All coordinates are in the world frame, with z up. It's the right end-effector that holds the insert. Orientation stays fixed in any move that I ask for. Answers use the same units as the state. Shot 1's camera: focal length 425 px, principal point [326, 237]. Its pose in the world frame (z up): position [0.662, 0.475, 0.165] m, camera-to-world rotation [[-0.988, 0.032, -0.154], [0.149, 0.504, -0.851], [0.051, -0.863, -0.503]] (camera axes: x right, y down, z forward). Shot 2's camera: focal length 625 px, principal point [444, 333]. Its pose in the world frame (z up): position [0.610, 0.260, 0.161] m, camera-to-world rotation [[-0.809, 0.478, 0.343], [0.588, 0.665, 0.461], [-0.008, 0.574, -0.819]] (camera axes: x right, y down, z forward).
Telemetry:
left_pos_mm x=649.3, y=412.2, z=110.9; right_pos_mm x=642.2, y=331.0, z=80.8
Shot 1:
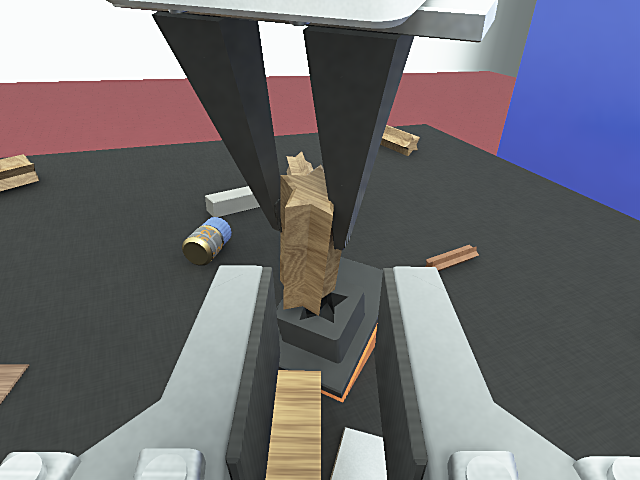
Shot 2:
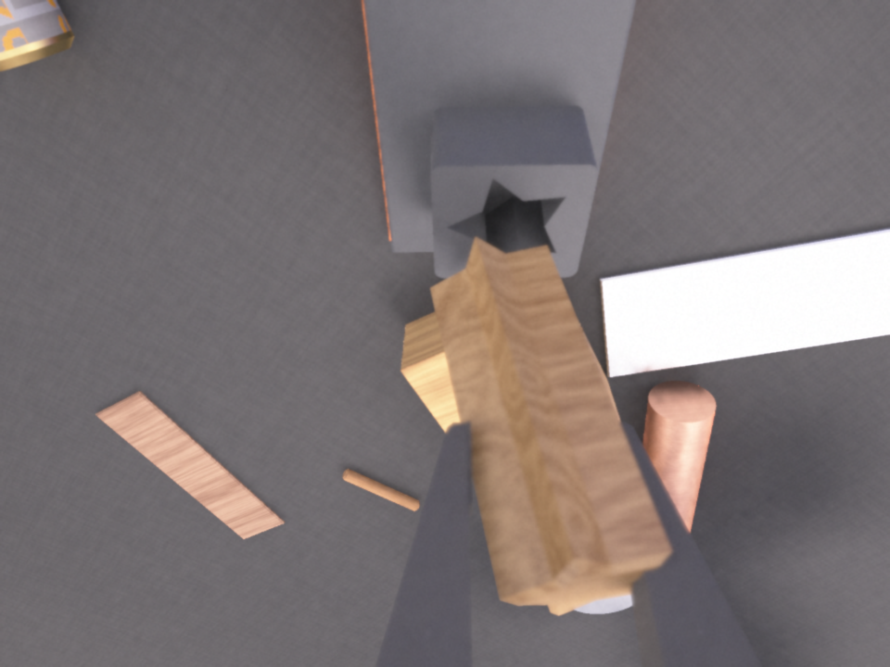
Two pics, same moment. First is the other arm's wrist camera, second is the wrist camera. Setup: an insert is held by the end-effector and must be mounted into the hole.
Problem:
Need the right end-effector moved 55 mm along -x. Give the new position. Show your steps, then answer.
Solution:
Now at x=642.2, y=331.0, z=80.8
Move by x=-55.0, y=0.0, z=0.0
x: 642.2 - 55.0 = 587.2
y: 331.0 + 0.0 = 331.0
z: 80.8 + 0.0 = 80.8
=> x=587.2, y=331.0, z=80.8

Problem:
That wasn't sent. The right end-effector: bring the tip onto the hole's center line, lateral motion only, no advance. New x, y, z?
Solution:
x=636.2, y=329.7, z=82.2
